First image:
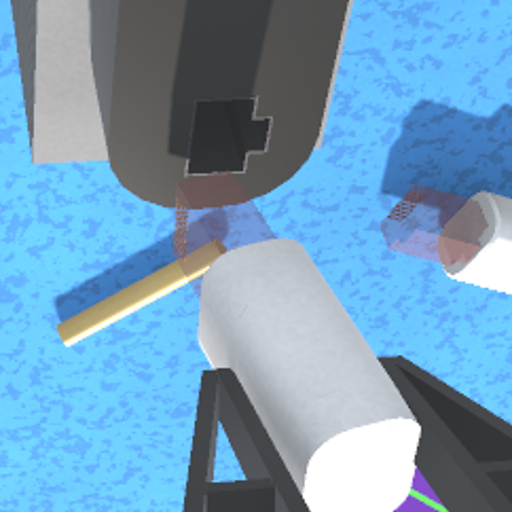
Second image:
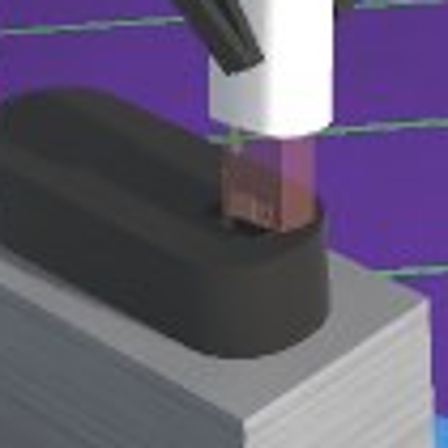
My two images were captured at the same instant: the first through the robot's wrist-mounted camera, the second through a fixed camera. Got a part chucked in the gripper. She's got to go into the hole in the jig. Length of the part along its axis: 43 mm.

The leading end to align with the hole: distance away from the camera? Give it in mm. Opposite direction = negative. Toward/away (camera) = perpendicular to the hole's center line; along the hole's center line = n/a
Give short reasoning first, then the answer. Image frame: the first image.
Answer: The first image: leading end at [199, 211], hole at [220, 137]
The second image: leading end at [267, 217], hole at [242, 216]
Let g be the gap along the axis, d the offset away from the first image's camera, and s the offset to the right in the first image
s ≈ -4.6 mm
In the first image it looks 8.1 mm out along the axis: 0.71 g + 0.71 d + 0.01 s = 8.1
In the second image it looks -0.5 mm out along the axis: 0.84 g - 0.29 d + 0.46 s = -0.5
Solving: g = 4.4 mm, d = 7.1 mm
=> -7.1

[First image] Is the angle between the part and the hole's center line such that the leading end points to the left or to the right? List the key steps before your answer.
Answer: Leading end at [199, 211]
30 mm back along its center line: [305, 388]
If it were straight, that would be at [246, 411]
The difference has a component of 62.7 px to the right
At about 9.49 px/mm, that's 62.7 / 9.49 = 6.6 mm
Its rear end leans asin(6.6 / 30) = 13° that way, so its leading end points to the left
=> Left

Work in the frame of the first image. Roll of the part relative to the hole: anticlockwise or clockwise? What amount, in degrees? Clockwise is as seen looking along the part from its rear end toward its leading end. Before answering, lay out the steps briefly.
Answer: Across its leading end, its midline runs from [165, 219] to [233, 203]
Matched to the hole, that would run from [165, 218] to [233, 204]
So it's rolled about 2° anticlockwise
=> Anticlockwise, 2 degrees

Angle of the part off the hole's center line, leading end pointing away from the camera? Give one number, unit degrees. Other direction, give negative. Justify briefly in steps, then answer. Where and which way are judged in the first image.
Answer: If it were straight, the part would be seen about 48° from end-on
It's seen about 47° from end-on
Its rear end leans 48 - 47 = 1° nearer to the camera, so its leading end points further from the camera
=> 1
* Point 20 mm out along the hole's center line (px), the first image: [253, 260]
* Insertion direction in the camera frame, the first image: [-0.05, -0.72, 0.69]
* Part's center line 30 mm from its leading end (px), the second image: [270, 18]
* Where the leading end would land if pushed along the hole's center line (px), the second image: [269, 242]
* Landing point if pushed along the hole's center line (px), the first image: [193, 186]

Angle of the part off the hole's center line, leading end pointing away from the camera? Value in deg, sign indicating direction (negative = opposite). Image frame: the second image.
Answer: -12

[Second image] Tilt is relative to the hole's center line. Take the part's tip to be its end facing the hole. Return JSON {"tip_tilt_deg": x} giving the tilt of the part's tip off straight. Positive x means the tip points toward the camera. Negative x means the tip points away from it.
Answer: {"tip_tilt_deg": 12}
